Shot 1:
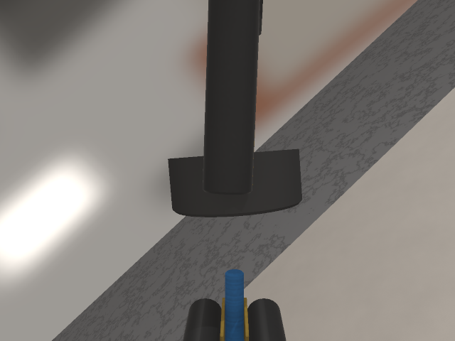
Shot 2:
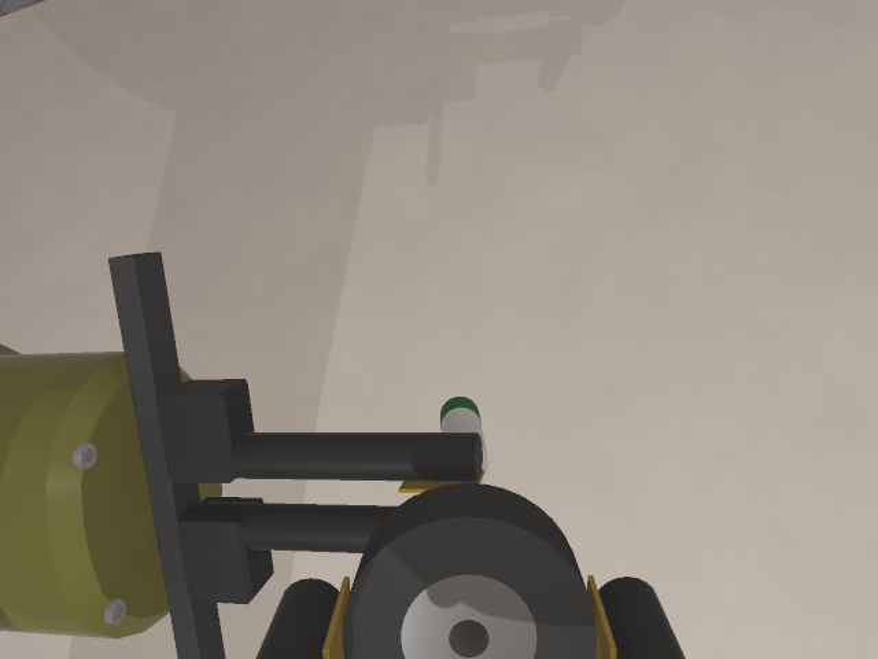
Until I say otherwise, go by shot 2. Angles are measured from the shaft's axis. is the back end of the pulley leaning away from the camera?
no

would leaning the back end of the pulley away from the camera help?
yes

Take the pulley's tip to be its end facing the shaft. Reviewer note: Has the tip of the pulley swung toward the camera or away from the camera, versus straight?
The tip has swung 4° away from the camera.

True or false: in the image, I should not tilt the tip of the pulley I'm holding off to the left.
False

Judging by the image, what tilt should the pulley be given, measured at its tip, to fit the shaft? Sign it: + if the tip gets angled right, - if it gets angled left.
-2°

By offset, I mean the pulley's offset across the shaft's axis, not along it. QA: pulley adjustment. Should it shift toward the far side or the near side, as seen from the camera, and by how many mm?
Near side, 0.8 mm

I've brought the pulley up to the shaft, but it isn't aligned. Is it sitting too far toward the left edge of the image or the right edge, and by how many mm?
The left edge, 1.9 mm

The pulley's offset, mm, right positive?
-1.9 mm

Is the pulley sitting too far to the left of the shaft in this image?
Yes
